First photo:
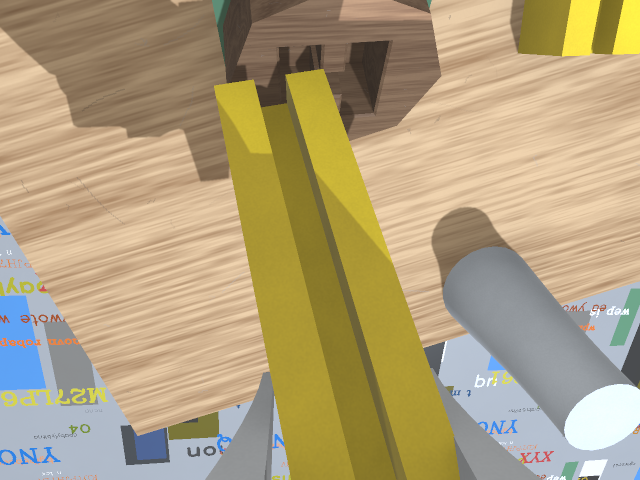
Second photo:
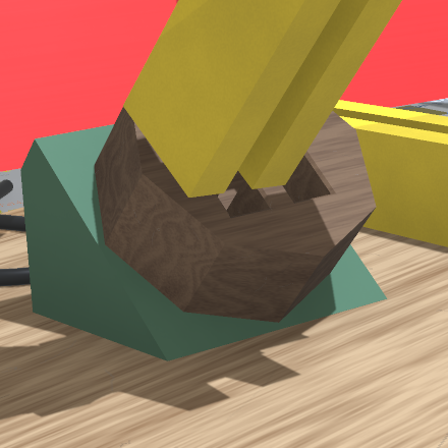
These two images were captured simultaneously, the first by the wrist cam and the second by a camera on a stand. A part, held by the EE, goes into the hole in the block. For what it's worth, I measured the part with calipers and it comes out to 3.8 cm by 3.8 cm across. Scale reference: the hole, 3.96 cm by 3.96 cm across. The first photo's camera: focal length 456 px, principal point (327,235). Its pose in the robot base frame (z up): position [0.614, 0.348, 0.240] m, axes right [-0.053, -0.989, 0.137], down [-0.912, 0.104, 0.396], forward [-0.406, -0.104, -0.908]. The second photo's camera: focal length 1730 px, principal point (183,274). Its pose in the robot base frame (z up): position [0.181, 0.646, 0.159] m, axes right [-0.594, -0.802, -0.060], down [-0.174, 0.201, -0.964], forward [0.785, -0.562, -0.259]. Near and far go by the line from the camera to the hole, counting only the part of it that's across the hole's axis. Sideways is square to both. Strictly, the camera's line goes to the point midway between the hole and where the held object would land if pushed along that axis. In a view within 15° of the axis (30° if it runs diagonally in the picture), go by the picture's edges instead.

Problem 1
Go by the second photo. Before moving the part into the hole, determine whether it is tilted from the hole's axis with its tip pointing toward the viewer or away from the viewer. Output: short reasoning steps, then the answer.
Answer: Tip at (204,145)
50 mm back along its center line: (279,16)
If it were straight, that would be at (270,27)
The difference has a component of 14.6 px away from the viewer
At about 2.22 px/mm, that's 14.6 / 2.22 = 6.6 mm
Its rear end leans asin(6.6 / 50) = 8° that way, so its tip points toward the viewer
Final answer: Toward
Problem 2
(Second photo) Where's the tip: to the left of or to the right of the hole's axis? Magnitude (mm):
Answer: Left, 13.5 mm
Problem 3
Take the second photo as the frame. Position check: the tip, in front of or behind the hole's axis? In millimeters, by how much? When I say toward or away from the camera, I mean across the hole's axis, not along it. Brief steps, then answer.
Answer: The second photo: tip at (204,145), hole at (250,154)
The first photo: tip at (273,116), hole at (331,85)
Let g be the gap along the axis, d the offset away from the second photo's camera, and s the offset to the right in the second photo
s ≈ -13.5 mm
In the second photo it looks -4.7 mm out along the axis: 0.75 g + 0.66 d + 0.01 s = -4.7
In the first photo it looks 6.5 mm out along the axis: 0.75 g - 0.29 d + 0.59 s = 6.5
Solving: g = 11.5 mm, d = -20.0 mm
Final answer: In front, 20.0 mm
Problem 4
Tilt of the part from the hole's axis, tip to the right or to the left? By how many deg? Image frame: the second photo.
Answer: Left, 1°
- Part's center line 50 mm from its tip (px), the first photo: (303,228)
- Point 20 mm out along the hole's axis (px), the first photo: (339,127)
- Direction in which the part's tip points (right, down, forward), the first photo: [-0.25, -0.86, 0.45]
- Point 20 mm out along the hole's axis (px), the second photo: (276,111)
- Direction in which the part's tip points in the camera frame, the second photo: [-0.41, 0.67, 0.62]
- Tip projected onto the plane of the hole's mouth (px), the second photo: (190,170)
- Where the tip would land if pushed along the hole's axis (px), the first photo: (270,92)
